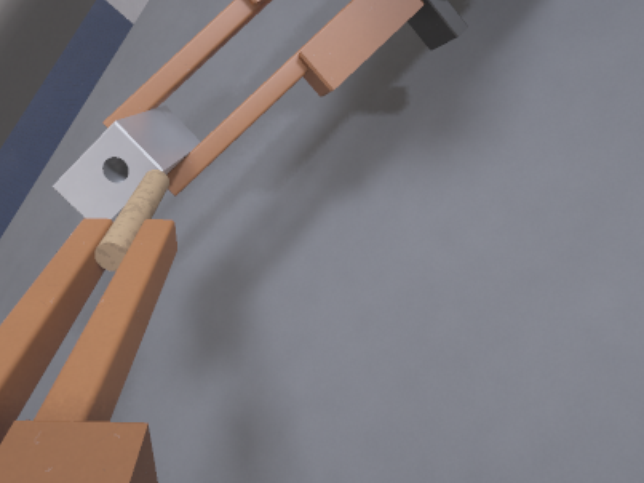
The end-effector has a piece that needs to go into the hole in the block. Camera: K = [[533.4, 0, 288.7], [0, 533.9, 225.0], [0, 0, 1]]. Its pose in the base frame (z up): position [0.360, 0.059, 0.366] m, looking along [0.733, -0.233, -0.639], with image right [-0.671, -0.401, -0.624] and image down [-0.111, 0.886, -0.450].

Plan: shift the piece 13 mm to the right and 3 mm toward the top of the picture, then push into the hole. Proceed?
No. That move goes the wrong way. Tilt the piece's back end 2.6 degrees to the left and 10.5 degrees toward the top of the picture, pivoting on its tip. Shift the piece 13 mm to the left and 3 mm toward the top of the picture. Then push it straight in.

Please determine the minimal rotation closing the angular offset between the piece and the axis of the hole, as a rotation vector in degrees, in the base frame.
[8, 6, 5]

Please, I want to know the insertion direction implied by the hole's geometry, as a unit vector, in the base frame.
[0.69, -0.52, -0.51]
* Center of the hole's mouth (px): (115, 170)
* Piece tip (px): (156, 181)
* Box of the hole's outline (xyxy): [102, 156, 128, 183]
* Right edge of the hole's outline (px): (128, 170)
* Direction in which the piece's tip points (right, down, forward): [0.02, -0.47, 0.88]
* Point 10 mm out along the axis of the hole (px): (102, 177)
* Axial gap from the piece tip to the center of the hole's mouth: 1 mm
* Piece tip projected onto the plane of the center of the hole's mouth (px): (157, 180)
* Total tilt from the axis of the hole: 10.8 degrees
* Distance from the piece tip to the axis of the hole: 13 mm
